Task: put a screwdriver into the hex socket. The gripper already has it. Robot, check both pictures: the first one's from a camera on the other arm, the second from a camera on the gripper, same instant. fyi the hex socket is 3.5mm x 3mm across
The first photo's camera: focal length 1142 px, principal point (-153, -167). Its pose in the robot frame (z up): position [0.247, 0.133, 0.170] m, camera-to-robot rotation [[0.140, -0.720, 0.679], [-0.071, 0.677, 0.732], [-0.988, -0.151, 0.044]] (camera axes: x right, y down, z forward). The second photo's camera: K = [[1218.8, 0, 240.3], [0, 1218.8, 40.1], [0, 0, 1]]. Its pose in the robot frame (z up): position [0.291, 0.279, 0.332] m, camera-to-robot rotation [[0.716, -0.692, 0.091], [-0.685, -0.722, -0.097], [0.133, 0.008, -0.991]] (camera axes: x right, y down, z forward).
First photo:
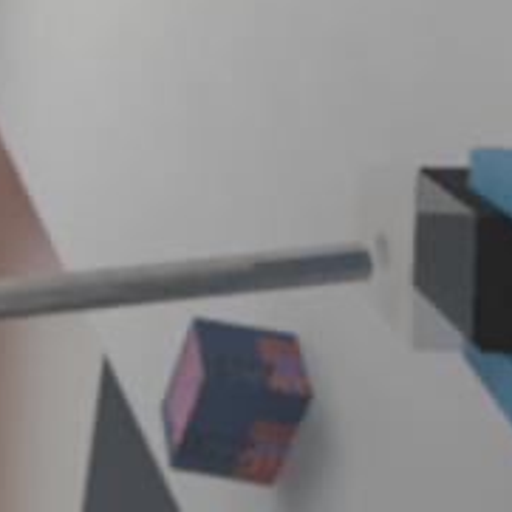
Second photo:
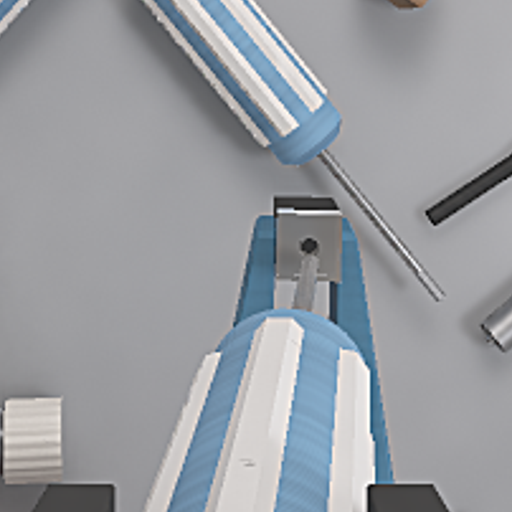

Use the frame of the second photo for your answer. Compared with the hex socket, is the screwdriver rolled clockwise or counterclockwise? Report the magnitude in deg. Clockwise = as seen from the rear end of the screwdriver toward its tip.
Can't tell exactly from this view: probably between 22.0° clockwise and 11.0° counterclockwise. A closer look or another angle would help.
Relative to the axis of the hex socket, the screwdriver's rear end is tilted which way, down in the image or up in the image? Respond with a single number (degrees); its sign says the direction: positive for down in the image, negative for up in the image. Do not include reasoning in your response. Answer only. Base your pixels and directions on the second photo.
5.5
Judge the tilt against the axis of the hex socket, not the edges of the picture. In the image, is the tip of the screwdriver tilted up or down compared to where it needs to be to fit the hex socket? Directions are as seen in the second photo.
up
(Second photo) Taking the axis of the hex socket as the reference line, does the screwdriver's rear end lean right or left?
Left
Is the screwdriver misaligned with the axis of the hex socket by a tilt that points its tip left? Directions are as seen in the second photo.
No
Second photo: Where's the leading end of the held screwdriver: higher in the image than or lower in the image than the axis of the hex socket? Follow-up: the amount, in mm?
Lower, 2 mm
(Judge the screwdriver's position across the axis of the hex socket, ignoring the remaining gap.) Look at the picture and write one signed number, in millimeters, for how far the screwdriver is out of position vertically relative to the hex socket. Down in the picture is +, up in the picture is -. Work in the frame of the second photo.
+2 mm
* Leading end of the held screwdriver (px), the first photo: (366, 260)
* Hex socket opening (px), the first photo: (383, 251)
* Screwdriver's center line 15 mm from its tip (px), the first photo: (188, 279)
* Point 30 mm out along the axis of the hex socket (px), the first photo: (27, 238)
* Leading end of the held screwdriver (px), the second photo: (310, 263)
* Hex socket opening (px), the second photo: (309, 247)
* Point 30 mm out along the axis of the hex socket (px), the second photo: (320, 281)
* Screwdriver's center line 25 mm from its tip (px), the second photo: (302, 308)
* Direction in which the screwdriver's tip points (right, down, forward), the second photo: [0.11, -0.10, 0.99]
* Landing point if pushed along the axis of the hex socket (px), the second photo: (309, 260)
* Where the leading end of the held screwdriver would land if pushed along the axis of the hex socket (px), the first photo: (394, 261)
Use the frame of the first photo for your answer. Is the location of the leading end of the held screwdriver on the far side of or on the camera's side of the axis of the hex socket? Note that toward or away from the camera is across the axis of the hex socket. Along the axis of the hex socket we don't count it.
Camera's side
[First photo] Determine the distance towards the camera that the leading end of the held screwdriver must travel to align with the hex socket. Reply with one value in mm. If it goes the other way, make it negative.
-2
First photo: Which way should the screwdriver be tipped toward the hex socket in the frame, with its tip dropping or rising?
dropping
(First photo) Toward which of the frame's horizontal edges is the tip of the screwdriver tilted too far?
Toward the top edge
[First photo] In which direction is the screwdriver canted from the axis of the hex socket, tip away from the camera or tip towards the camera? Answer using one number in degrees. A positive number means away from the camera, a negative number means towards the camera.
3.2
